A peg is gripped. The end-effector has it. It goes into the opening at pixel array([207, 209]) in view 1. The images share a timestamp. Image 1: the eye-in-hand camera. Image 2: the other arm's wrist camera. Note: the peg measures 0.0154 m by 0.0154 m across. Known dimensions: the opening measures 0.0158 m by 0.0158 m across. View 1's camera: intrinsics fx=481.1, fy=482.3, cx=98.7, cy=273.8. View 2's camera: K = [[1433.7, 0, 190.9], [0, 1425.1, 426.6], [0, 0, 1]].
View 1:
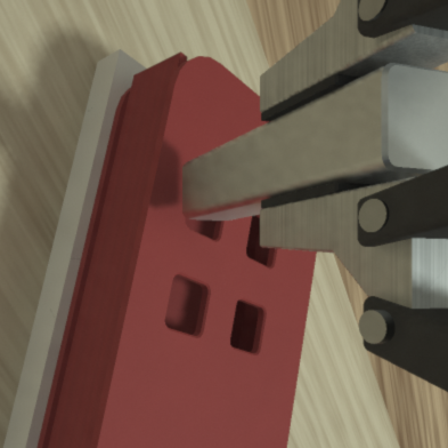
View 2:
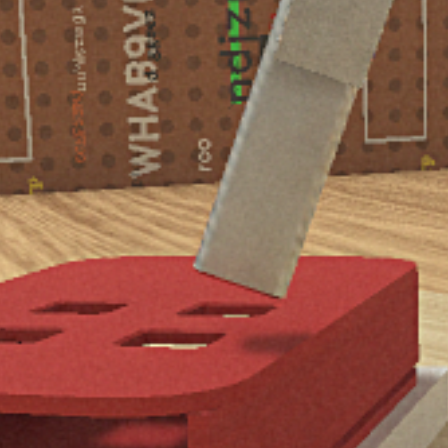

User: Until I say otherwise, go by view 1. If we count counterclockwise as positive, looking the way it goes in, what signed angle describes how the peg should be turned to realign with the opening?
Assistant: -15.7°
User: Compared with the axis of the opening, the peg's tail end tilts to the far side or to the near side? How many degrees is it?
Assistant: near side, 20.1°
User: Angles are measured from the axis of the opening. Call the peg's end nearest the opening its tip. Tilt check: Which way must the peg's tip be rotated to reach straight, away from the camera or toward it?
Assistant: The tip must be rotated 20.1° toward the camera.
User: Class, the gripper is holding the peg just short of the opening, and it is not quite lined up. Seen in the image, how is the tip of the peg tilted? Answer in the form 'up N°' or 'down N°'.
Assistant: down 4.0°
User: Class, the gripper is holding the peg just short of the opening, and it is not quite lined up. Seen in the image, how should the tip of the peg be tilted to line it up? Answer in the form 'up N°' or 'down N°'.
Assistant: up 4.0°
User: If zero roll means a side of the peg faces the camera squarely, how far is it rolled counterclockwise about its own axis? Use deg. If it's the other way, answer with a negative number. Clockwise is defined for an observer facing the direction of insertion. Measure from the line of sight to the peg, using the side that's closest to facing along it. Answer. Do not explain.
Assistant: -18.9
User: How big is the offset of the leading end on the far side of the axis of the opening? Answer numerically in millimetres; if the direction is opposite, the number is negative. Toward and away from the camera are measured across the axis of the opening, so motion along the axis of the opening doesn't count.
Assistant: -11
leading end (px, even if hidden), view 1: (207, 191)
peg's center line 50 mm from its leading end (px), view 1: (353, 143)
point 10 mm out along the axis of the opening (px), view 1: (234, 205)
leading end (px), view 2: (239, 279)
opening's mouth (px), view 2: (172, 337)
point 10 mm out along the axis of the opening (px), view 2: (169, 278)
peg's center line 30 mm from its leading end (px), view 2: (300, 101)
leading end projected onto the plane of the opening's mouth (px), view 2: (241, 338)
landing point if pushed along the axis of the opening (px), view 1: (180, 196)
